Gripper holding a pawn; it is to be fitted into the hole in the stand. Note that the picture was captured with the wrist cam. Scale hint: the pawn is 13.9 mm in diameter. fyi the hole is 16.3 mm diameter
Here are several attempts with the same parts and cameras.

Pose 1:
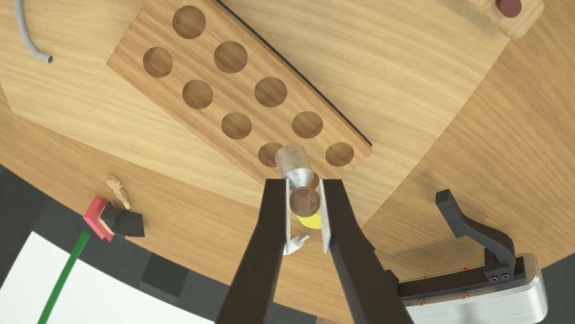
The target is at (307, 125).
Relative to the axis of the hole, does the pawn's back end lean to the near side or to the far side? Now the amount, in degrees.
far side, 17 deg

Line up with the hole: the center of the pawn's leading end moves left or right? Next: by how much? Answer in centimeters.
right, 0.9 cm

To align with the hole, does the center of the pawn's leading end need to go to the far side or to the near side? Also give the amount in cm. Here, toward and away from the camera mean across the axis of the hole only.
far side, 0.2 cm

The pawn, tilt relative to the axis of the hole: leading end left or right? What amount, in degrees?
left, 11 deg
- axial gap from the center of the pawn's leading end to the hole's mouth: 2.9 cm

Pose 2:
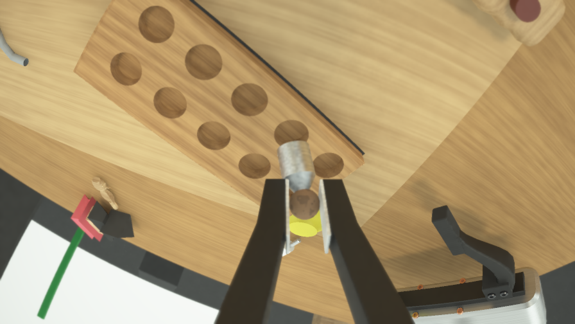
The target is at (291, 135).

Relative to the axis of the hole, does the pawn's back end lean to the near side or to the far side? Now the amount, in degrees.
far side, 31 deg

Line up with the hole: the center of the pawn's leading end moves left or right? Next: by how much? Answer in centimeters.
0.0 cm

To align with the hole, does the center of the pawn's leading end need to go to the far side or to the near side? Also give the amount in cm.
far side, 0.3 cm

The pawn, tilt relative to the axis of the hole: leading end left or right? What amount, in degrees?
left, 9 deg
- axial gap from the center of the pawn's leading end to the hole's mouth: 1.5 cm
